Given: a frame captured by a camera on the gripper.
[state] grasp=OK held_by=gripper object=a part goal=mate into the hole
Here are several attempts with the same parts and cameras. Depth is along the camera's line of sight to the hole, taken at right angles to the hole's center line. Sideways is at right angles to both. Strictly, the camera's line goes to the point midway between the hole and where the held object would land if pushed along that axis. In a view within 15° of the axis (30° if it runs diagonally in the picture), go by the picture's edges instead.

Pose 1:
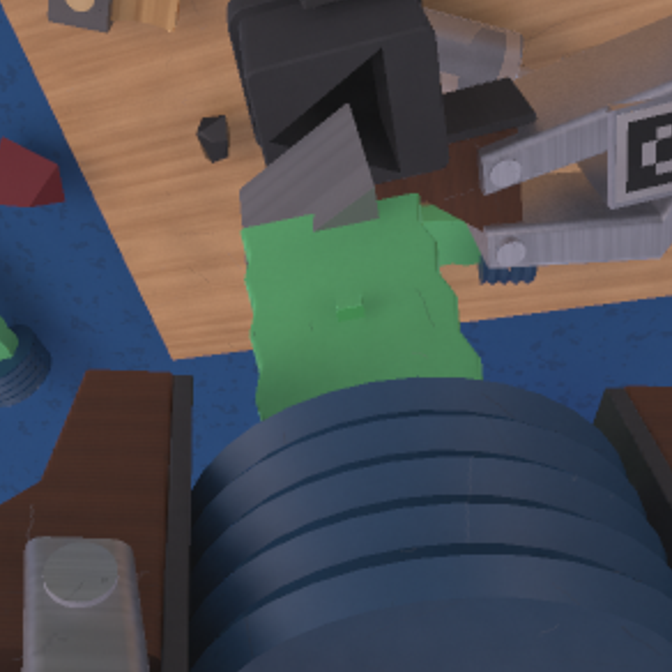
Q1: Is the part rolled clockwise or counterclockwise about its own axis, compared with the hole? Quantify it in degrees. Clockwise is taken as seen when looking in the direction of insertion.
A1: 1° clockwise
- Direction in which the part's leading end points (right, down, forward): [0.02, -0.61, 0.79]

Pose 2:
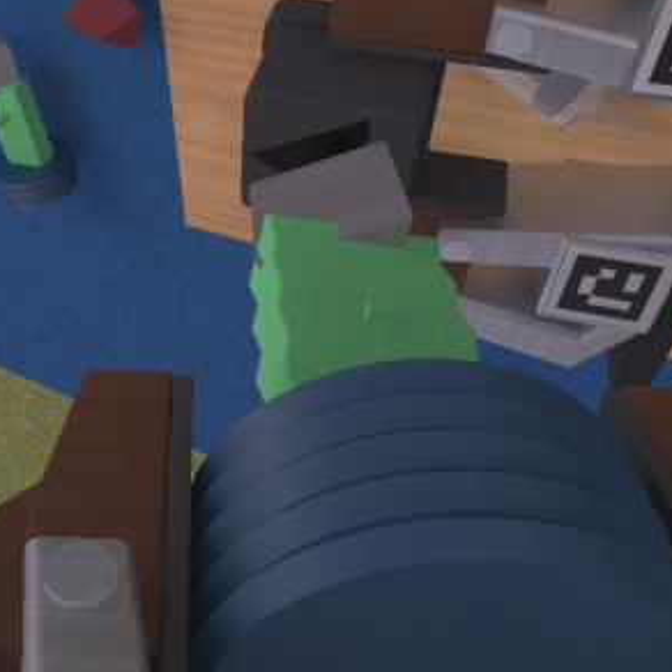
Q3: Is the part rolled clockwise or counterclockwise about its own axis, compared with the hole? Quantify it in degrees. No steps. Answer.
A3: 8° clockwise
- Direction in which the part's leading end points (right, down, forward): [0.05, -0.55, 0.83]

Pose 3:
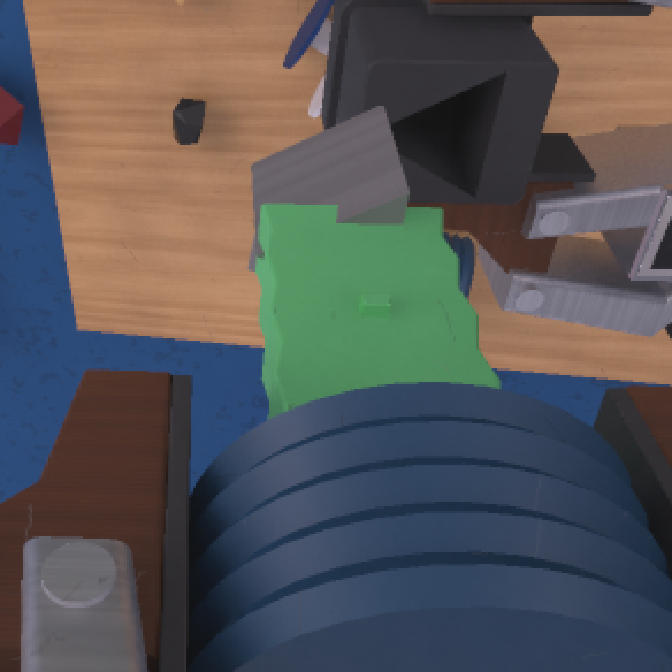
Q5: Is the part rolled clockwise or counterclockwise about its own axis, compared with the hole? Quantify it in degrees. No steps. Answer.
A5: 0°
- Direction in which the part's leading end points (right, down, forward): [0.05, -0.63, 0.78]

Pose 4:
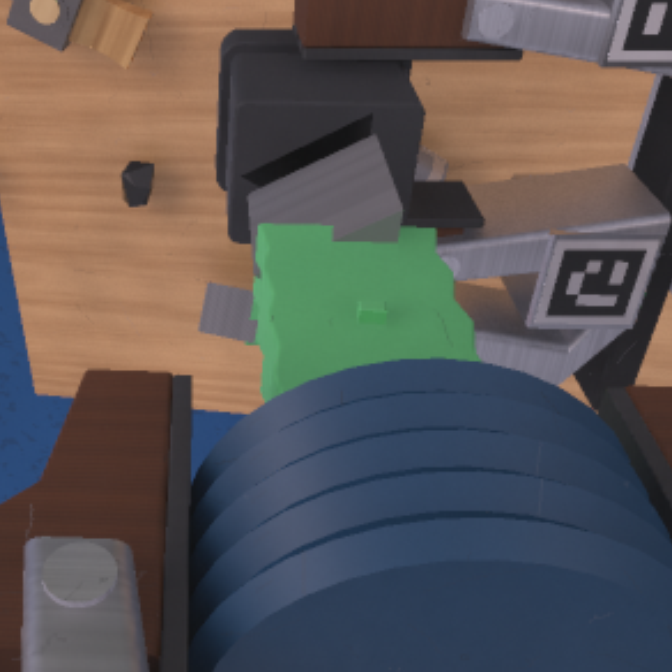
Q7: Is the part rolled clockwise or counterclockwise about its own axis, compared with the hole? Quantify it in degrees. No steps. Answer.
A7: 0°
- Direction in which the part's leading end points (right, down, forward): [0.05, -0.55, 0.83]

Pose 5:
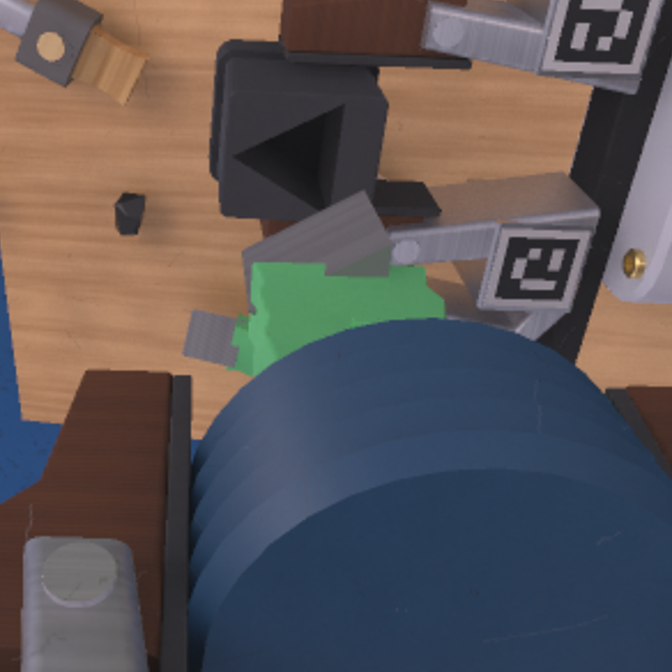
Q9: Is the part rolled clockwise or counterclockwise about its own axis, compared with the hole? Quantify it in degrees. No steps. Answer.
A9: 2° counterclockwise
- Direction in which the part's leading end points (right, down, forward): [0.04, -0.41, 0.91]

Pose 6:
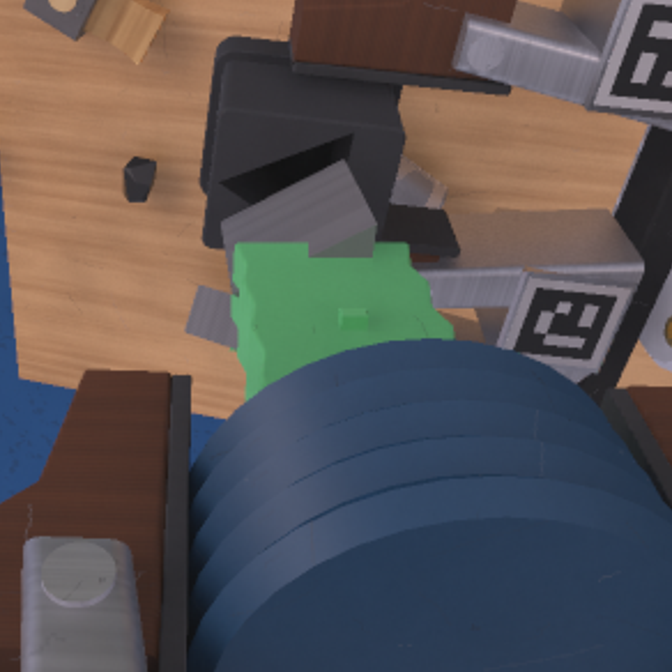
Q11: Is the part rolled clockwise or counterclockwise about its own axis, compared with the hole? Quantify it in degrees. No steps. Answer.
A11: 5° counterclockwise
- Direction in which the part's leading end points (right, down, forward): [-0.01, -0.49, 0.87]
